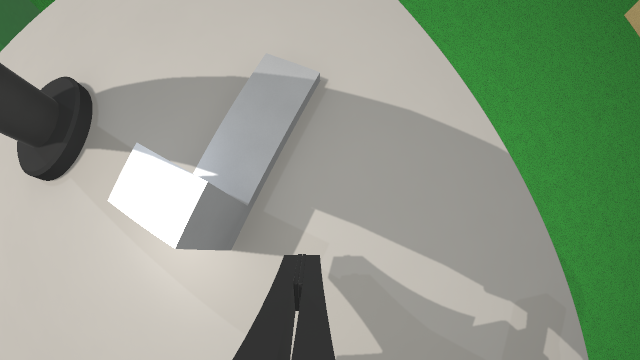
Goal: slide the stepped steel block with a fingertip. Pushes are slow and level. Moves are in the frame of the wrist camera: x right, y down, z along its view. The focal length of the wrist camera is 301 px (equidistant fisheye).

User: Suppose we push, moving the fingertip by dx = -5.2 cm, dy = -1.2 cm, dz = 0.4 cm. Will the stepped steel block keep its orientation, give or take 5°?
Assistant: No

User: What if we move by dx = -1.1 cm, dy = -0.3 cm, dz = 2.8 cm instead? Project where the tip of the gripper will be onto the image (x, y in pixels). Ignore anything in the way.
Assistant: (285, 245)

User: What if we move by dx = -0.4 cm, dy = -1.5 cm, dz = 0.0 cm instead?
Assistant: (294, 233)

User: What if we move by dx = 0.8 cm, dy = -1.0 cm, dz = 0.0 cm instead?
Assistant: (320, 245)

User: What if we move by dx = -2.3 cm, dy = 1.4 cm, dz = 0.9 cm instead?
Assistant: (257, 287)
